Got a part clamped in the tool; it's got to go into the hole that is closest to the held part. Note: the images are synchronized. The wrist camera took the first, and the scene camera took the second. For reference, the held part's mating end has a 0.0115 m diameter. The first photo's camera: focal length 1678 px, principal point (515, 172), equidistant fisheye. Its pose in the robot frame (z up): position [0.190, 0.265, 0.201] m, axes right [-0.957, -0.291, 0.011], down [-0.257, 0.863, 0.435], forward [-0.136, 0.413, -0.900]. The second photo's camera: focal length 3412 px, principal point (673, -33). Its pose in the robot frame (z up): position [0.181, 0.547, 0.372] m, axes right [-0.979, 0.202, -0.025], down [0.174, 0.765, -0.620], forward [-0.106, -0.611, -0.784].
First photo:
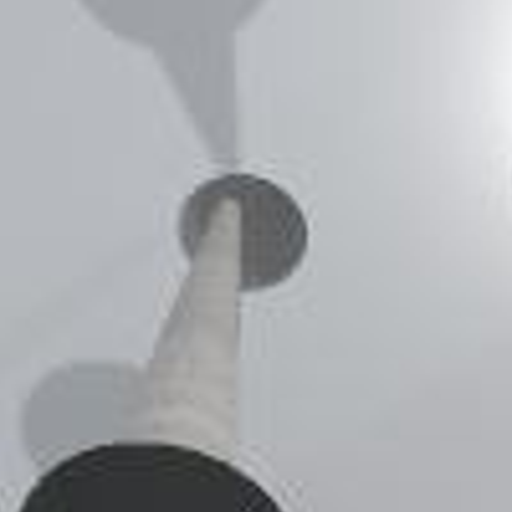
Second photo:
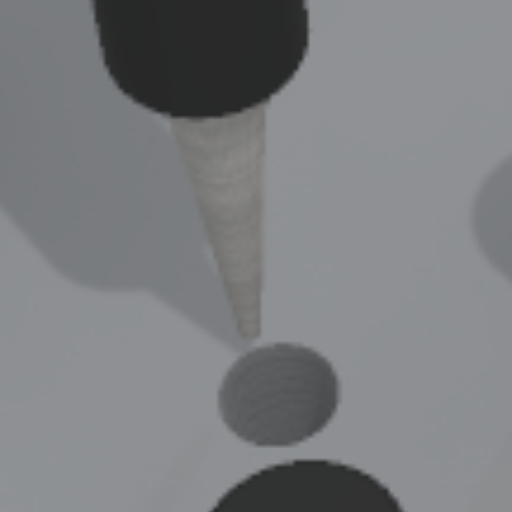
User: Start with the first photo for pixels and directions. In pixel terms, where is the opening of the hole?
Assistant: (242, 233)
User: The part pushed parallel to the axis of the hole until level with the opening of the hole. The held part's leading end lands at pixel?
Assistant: (236, 184)
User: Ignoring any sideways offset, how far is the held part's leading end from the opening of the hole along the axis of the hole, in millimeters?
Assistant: 5.3 mm
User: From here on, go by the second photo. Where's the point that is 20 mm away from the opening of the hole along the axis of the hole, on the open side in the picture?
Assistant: (256, 295)
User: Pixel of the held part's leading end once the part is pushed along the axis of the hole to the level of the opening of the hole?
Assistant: (256, 358)
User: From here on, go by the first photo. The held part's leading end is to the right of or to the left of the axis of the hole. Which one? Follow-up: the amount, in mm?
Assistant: left, 2.0 mm
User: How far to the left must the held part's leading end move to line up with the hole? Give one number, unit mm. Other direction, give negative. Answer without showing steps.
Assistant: -2.0
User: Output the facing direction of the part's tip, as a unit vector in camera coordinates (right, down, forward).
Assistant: [-0.05, -0.44, 0.90]
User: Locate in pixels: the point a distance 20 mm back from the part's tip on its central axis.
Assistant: (205, 316)
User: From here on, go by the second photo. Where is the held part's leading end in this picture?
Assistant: (250, 332)
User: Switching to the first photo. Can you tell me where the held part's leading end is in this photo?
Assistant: (228, 208)
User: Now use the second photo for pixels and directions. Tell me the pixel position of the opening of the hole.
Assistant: (278, 394)
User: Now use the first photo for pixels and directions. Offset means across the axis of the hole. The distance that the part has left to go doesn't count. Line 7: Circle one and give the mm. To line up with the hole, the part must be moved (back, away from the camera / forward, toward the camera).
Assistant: Back, away from the camera, 5.1 mm
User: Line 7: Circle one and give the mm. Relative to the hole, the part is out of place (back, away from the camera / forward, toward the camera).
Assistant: Forward, toward the camera, 5.1 mm
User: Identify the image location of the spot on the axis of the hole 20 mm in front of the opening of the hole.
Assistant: (212, 337)
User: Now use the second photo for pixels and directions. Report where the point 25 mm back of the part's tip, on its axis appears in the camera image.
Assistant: (230, 200)
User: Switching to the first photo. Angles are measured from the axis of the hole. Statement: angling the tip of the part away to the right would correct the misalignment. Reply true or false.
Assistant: true
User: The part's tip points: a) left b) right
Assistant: a
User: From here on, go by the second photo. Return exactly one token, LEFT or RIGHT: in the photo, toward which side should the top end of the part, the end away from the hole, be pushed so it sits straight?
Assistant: LEFT
